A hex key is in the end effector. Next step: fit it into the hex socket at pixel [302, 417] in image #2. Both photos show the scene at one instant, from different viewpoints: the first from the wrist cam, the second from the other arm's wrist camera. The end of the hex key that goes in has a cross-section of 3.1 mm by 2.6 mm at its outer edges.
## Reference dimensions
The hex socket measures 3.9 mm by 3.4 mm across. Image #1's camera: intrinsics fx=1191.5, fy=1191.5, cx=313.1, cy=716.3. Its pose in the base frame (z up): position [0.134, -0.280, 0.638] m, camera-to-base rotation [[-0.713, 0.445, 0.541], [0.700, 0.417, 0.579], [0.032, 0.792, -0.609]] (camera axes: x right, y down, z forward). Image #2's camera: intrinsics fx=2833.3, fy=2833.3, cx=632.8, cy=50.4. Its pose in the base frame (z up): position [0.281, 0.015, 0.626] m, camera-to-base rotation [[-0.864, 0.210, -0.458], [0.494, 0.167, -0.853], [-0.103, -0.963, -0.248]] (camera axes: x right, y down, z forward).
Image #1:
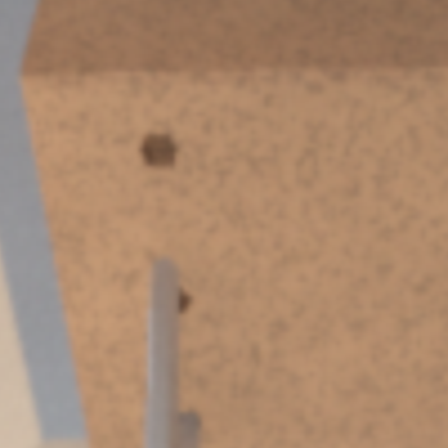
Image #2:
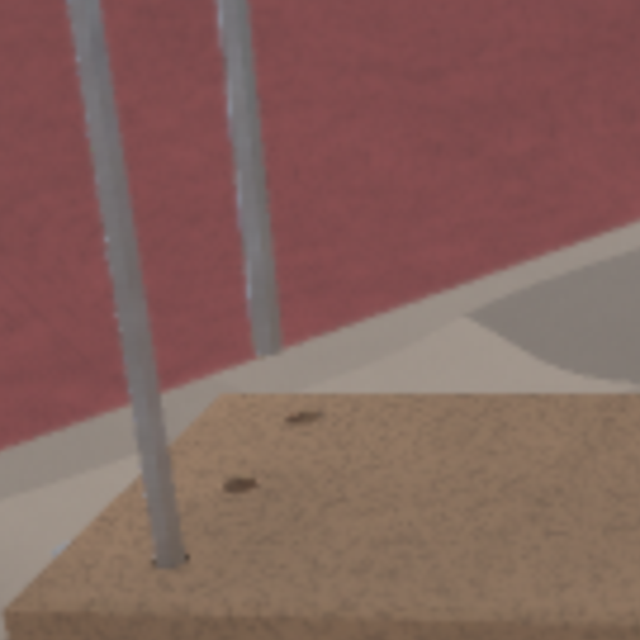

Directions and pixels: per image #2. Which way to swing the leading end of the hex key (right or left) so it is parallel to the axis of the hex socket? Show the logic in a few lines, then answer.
Leading end at (268, 352)
30 mm back along its center line: (238, 63)
If it were straight, that would be at (226, 64)
The difference has a component of 11.6 px right
At about 10.36 px/mm, that's 11.6 / 10.36 = 1.1 mm
Its back end leans asin(1.1 / 30) = 2° that way, so its leading end points left
Final answer: right

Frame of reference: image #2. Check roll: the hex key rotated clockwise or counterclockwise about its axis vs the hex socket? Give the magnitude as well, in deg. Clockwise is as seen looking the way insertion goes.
Unclear from this view: probably between 0° and 36° counterclockwise. A closer look or another angle would help.

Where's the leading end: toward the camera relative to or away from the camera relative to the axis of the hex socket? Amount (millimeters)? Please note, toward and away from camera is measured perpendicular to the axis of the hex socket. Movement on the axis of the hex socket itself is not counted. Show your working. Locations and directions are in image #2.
Image #2: leading end at (268, 352), hex socket at (302, 417)
Image #1: leading end at (164, 269), hex socket at (158, 151)
Let g be the gap along the axis, d the offset away from image #2's camera, and s the offset to the right in image #2
s ≈ -2.5 mm
In image #2 it looks 7.0 mm out along the axis: 0.93 g + 0.36 d = 7.0
In image #1 it looks 10.5 mm out along the axis: 0.46 g - 0.72 d - 0.51 s = 10.5
Solving: g = 10.0 mm, d = -6.4 mm
Final answer: 6.4 mm toward
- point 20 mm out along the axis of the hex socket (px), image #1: (148, 263)
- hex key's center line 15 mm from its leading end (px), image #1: (163, 360)
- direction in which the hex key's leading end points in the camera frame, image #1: [-0.07, -0.79, 0.61]
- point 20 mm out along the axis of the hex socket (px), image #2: (276, 234)
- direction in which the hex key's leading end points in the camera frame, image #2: [0.06, 0.97, 0.25]
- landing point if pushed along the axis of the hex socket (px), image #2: (281, 444)
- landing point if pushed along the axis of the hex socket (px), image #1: (169, 216)
